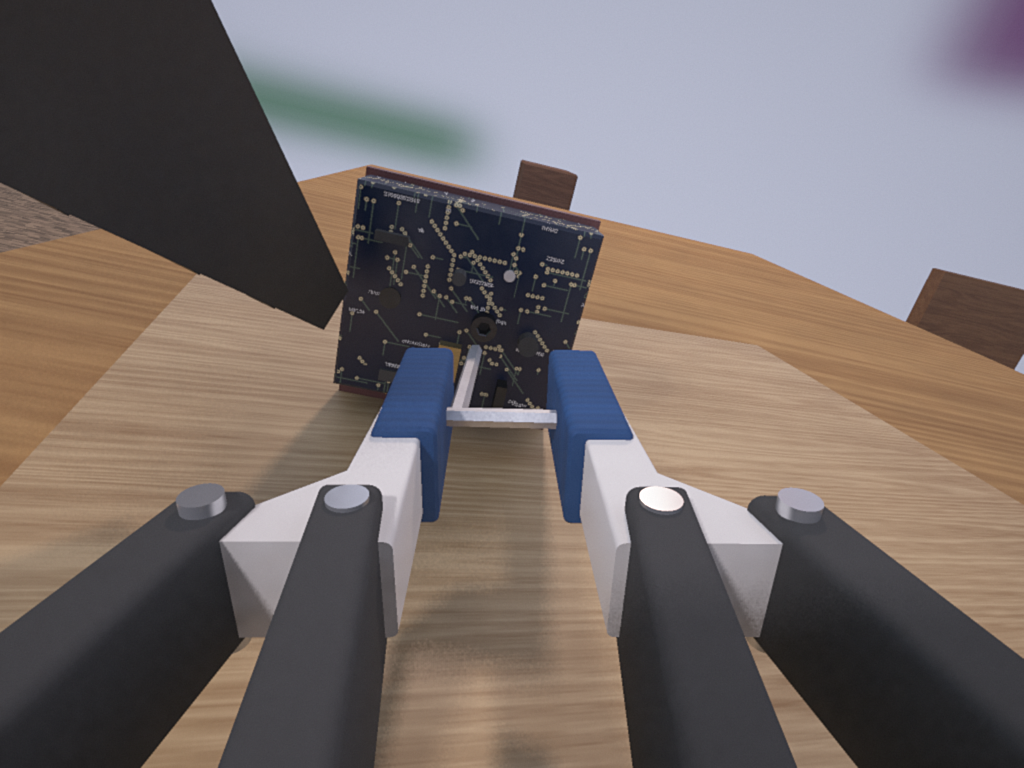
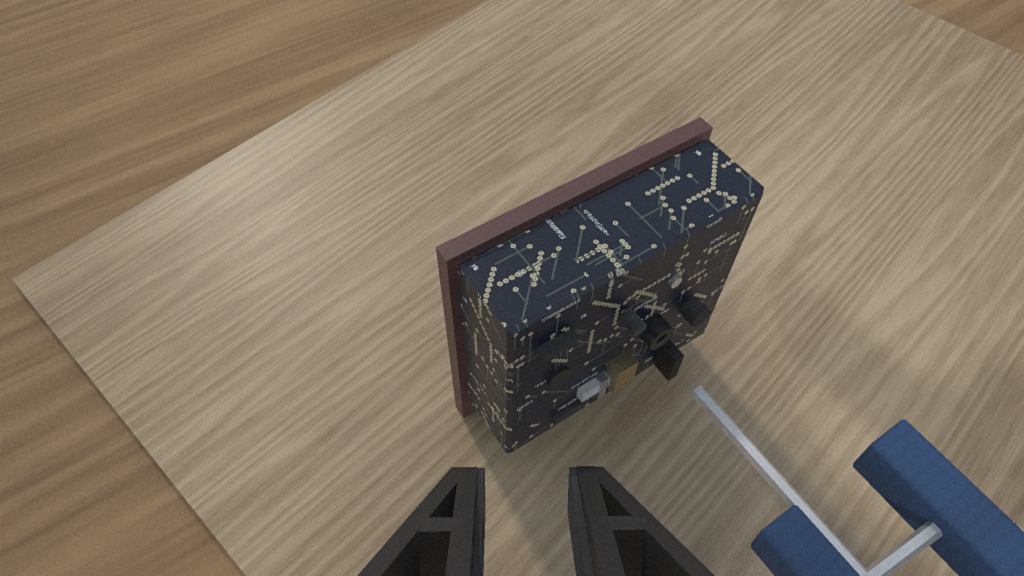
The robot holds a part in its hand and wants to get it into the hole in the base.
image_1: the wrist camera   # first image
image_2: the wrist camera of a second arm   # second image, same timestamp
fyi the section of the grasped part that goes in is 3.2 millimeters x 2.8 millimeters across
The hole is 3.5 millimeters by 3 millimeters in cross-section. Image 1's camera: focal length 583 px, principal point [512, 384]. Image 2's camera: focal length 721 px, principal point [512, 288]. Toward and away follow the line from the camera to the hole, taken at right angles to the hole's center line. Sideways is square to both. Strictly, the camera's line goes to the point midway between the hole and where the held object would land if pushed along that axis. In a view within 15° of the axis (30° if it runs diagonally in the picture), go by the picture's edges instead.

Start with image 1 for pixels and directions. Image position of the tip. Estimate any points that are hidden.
[475, 350]
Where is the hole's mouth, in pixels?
[483, 329]
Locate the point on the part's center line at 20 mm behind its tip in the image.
[469, 372]
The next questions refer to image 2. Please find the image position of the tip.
[695, 389]
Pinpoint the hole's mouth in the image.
[662, 339]
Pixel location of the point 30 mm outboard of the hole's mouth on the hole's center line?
[756, 443]
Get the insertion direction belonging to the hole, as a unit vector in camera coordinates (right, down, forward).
[-0.55, -0.68, 0.48]
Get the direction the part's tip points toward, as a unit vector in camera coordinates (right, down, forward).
[-0.50, -0.65, 0.57]
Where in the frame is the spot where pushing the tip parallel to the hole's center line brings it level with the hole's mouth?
[656, 345]
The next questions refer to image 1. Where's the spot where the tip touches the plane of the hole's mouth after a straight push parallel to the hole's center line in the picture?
[477, 333]
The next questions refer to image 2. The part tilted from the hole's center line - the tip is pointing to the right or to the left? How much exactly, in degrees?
0°
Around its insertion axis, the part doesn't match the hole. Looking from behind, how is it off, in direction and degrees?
Counter-clockwise by 11°
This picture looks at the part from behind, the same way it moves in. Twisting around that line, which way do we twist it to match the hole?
Clockwise.
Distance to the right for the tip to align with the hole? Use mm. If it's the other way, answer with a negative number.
2
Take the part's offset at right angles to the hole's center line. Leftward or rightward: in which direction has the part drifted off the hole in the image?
Leftward
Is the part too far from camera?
Yes
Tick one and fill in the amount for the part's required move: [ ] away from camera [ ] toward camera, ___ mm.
Toward camera, 1 mm
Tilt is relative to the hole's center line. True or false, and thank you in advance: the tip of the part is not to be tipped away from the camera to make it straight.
True
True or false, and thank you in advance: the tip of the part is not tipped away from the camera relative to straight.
False
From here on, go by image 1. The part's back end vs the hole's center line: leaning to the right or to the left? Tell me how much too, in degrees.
2° left
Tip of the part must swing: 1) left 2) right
1
